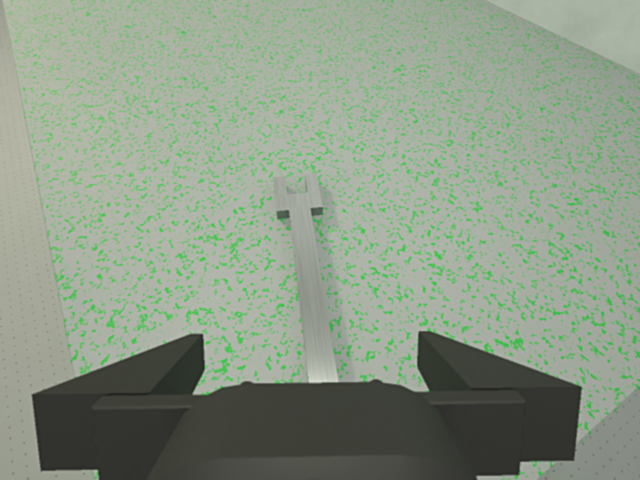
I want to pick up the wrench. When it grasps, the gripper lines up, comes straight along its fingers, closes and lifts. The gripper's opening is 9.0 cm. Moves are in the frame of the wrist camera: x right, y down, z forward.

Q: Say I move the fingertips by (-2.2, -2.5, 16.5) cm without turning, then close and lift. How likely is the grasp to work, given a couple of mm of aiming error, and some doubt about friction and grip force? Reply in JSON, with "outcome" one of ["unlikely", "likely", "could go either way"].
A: {"outcome": "likely"}
